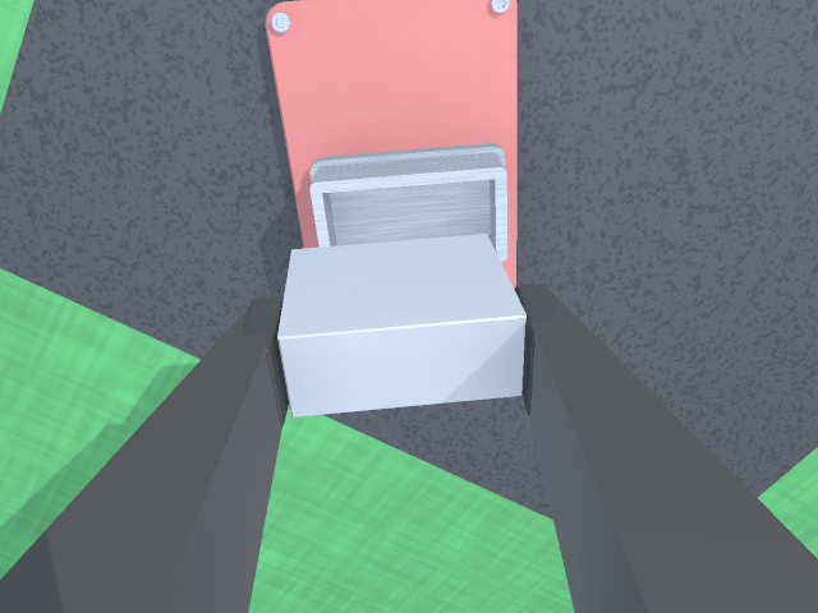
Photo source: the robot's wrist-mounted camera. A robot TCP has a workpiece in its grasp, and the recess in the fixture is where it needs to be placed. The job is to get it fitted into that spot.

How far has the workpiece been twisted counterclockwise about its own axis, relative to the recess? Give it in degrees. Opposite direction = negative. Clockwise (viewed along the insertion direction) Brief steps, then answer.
Across its leading end, its midline runs from (297, 284) to (486, 268)
Matched to the recess, that would run from (297, 286) to (486, 265)
So it's rolled about 2° clockwise
Answer: -2
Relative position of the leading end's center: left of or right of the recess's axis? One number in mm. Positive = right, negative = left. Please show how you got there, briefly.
Leading end at (392, 276), recess at (411, 224)
Gap along the axis ≈ 48.2 mm
Pushed straight in, it lands at (393, 211)
Its miss has a component of 17.5 px left
Scale that way ≈ 2.99 px/mm
Offset = 17.5 / 2.99 = 5.9 mm
Answer: -5.9
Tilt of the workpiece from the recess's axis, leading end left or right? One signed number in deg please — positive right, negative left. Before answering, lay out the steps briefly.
Leading end at (392, 276)
30 mm back along its center line: (401, 336)
If it were straight, that would be at (391, 335)
The difference has a component of 10.1 px right
At about 4.39 px/mm, that's 10.1 / 4.39 = 2.3 mm
Its tail end leans asin(2.3 / 30) = 4° that way, so its leading end points left
Answer: -4
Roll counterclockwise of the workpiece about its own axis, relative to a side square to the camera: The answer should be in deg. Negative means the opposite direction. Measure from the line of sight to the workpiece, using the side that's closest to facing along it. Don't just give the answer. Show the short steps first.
Across its leading end, its midline runs from (297, 284) to (486, 268)
Square to the camera, that would run from (298, 290) to (486, 262)
So it's rolled about 4° clockwise
Answer: -4
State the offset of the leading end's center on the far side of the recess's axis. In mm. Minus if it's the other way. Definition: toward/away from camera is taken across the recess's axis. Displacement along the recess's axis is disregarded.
-4.5
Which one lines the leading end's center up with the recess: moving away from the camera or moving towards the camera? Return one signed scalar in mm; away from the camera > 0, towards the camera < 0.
4.5
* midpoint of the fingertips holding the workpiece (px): (402, 329)
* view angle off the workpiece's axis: 27°
